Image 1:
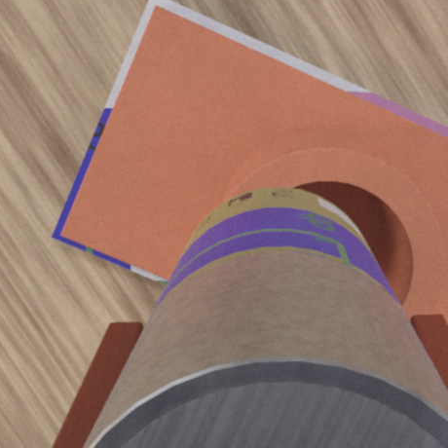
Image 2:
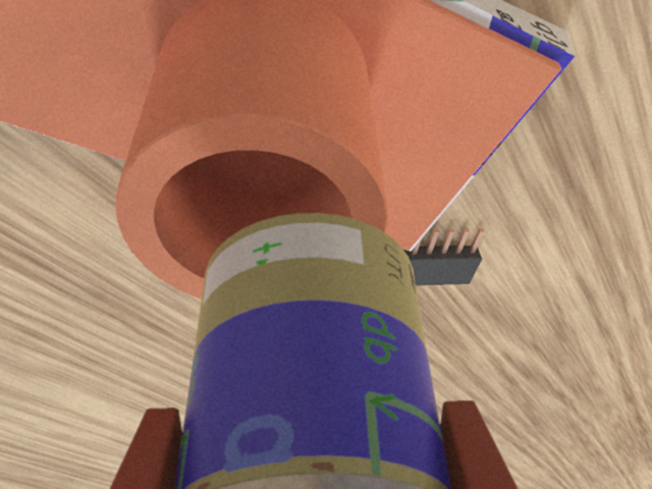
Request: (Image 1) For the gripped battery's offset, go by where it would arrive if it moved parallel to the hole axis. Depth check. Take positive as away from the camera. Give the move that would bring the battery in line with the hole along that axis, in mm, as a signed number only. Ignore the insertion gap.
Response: +2.7

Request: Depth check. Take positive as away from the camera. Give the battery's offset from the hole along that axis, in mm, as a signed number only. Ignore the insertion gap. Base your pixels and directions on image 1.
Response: -2.7

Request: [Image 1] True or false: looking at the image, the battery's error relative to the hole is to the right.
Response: False
